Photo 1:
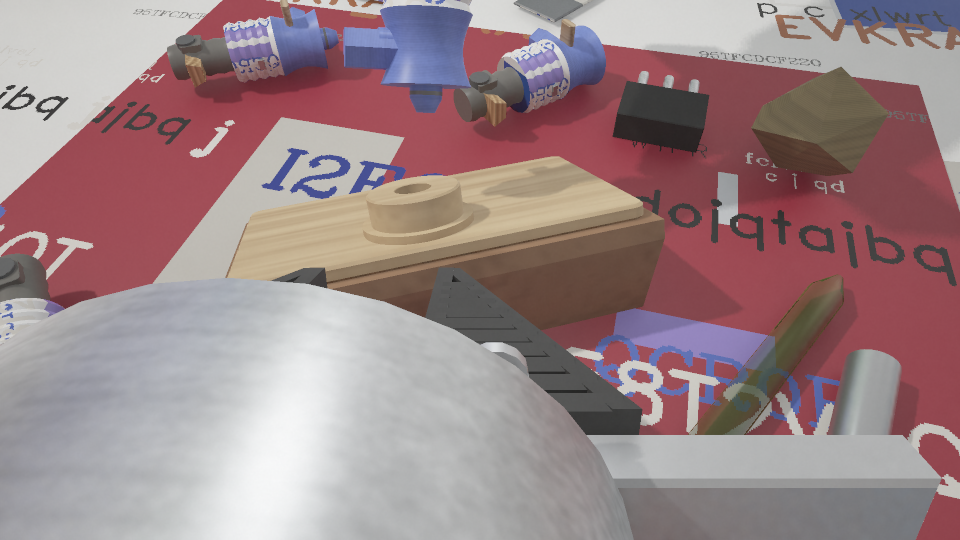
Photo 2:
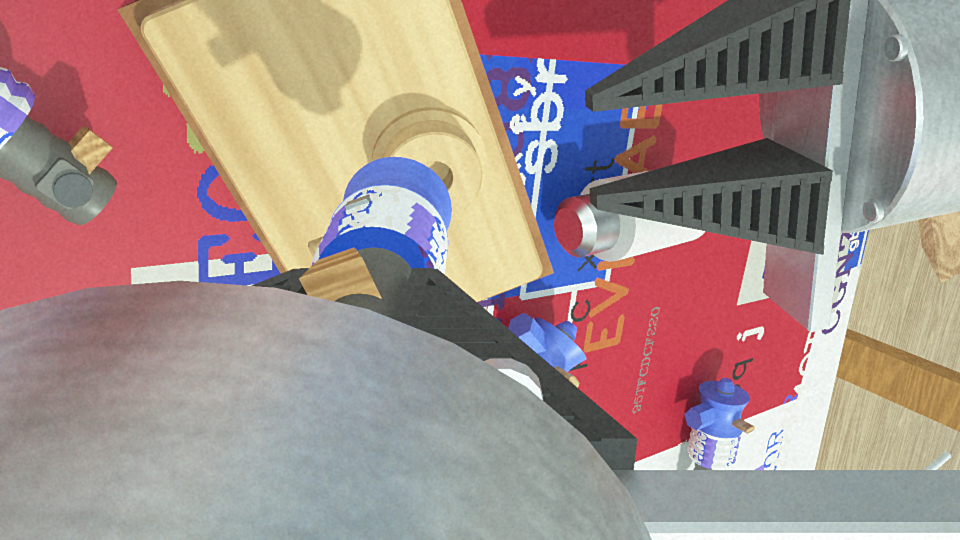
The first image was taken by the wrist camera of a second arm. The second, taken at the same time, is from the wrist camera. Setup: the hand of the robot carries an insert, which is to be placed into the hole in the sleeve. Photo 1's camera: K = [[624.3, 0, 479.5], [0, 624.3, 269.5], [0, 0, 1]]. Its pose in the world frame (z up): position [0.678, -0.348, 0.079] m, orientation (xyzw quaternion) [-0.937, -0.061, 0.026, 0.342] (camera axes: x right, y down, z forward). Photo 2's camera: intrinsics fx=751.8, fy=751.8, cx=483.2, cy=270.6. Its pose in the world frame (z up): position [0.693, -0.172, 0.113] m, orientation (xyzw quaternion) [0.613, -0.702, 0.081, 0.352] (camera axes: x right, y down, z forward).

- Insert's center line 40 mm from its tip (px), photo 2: (370,302)
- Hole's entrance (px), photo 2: (433,179)
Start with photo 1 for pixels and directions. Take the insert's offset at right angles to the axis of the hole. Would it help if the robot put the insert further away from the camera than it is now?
No
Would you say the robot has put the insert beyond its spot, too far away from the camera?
Yes
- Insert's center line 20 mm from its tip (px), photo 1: (426,12)
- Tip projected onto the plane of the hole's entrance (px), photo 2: (394,164)
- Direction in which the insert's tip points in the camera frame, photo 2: [0.00, -0.43, 0.90]
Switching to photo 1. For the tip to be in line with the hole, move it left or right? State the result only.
Left
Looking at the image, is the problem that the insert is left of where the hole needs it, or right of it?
It's right of it.
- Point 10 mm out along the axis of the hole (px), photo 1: (404,141)
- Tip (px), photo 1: (425,112)
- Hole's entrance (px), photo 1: (412,188)
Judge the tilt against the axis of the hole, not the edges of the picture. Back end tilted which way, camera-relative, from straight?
Away from the camera.
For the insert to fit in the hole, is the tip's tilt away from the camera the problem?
No
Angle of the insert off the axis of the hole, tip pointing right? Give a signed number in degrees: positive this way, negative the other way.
-10
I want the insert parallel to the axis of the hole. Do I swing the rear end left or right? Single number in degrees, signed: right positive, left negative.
-10
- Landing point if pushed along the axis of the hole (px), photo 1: (436,176)
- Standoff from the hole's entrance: 14 mm
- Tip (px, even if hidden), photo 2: (400,198)
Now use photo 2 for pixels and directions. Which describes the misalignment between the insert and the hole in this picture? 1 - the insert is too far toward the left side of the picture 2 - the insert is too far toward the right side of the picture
1
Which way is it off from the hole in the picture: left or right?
Left
